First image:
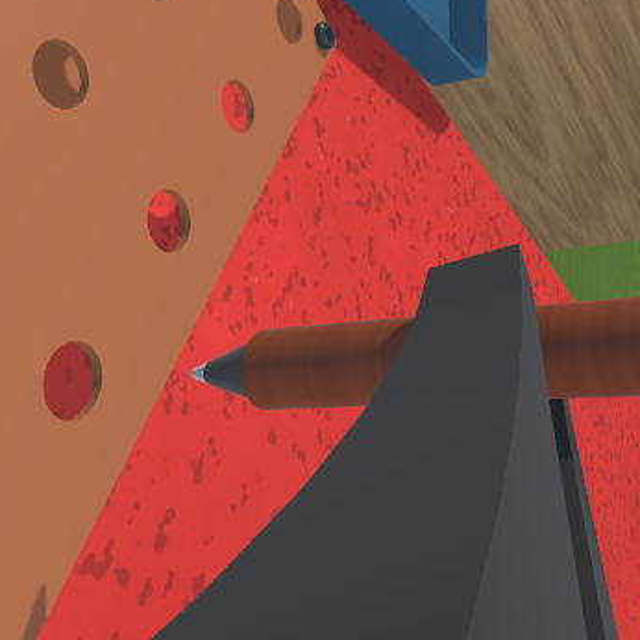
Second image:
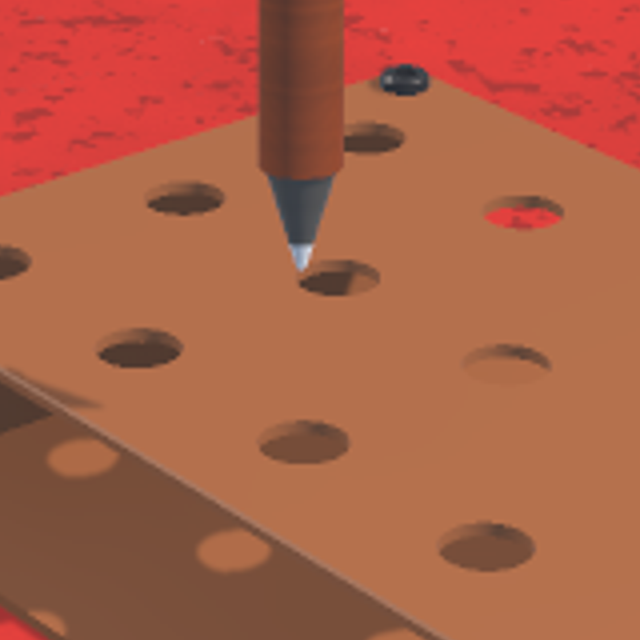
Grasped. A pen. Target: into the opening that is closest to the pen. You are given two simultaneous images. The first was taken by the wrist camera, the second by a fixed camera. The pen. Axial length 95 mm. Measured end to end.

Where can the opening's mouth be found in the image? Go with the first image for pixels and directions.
(73, 380)

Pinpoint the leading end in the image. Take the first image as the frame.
(193, 373)

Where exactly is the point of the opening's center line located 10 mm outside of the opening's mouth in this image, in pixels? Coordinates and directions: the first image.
(131, 375)

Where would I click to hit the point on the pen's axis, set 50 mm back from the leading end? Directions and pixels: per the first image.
(558, 350)

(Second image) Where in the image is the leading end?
(301, 268)

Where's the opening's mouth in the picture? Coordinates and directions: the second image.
(303, 442)

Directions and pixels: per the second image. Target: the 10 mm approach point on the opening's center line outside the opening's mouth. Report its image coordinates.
(303, 362)

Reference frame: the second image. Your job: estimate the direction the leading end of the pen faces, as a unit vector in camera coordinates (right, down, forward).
[0.01, 0.94, 0.34]

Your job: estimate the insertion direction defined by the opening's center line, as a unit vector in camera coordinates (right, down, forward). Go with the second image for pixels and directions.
[0.01, 0.91, 0.42]

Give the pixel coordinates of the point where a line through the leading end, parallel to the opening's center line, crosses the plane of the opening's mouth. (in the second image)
(300, 437)

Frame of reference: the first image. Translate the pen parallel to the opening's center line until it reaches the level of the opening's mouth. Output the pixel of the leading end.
(66, 385)

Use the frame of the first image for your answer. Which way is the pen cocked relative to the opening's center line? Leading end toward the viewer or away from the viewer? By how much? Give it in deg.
away, 5 degrees

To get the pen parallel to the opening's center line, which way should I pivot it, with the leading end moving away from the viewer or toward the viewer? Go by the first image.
toward

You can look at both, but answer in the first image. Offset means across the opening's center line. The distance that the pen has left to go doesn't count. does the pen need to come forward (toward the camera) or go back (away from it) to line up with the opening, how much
back, 1.2 mm

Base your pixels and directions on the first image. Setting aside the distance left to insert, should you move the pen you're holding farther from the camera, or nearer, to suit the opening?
Farther

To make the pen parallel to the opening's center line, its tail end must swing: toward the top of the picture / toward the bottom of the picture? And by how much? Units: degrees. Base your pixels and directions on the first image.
up, 1 degree

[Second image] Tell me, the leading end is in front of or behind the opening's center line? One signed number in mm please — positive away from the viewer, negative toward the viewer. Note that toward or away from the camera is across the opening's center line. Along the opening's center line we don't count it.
1.3

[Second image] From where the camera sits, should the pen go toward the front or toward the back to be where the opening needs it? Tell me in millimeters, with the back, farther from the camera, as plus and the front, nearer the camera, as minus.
-1.3 mm

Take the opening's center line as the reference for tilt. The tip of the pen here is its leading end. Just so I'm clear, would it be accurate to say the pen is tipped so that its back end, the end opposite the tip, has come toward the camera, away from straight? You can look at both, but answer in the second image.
No

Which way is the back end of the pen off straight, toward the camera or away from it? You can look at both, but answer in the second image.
Away from the camera, by 5°.
